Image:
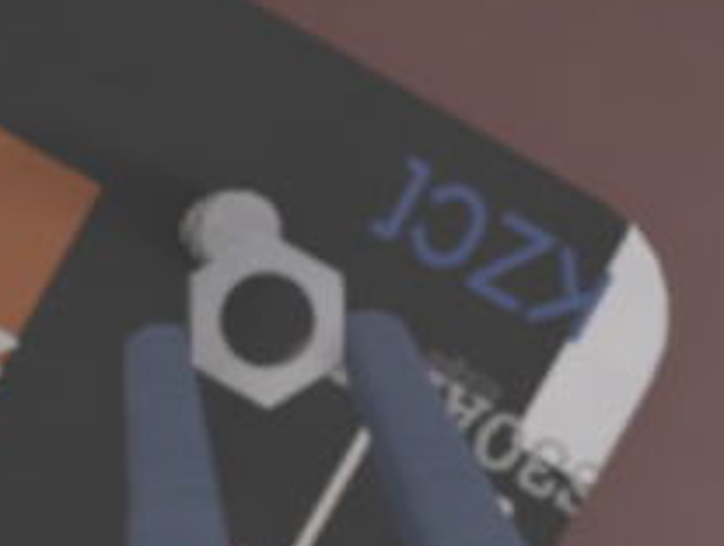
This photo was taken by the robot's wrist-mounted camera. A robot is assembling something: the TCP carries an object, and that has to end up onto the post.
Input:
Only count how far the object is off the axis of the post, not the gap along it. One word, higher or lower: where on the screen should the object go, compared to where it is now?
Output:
higher

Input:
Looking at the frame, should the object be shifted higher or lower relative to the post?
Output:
Higher

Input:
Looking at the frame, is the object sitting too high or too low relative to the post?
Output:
Too low
